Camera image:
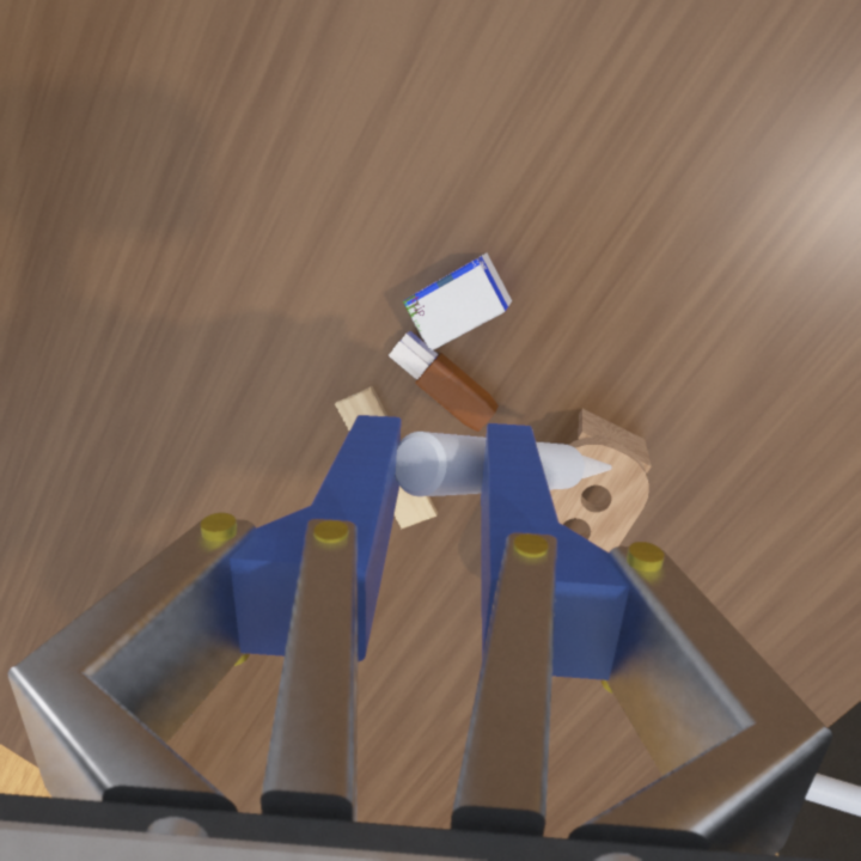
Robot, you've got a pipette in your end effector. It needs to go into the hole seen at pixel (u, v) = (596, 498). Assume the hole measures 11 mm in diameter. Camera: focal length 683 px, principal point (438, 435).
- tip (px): (609, 467)
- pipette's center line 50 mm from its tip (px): (544, 466)
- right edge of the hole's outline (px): (611, 498)
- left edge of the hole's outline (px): (580, 499)
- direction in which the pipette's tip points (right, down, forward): [0.53, 0.05, 0.85]
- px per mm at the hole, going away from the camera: 2.5
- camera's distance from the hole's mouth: 25.4 cm
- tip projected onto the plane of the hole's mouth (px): (606, 438)
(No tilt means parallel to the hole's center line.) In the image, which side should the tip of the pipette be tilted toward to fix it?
Left
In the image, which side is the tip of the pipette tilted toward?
Right
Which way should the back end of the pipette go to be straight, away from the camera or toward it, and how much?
Away from the camera, 23.3 degrees.
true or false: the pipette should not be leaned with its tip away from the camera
true
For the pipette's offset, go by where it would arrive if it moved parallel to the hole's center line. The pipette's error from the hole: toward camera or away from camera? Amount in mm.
Toward camera, 23 mm.
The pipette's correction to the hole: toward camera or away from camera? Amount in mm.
Away from camera, 23 mm.
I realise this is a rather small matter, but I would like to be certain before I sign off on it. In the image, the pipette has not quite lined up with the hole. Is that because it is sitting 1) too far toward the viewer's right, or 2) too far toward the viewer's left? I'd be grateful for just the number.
1
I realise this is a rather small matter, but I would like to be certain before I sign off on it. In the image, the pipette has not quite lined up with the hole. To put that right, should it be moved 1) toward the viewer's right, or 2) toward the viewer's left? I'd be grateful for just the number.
2
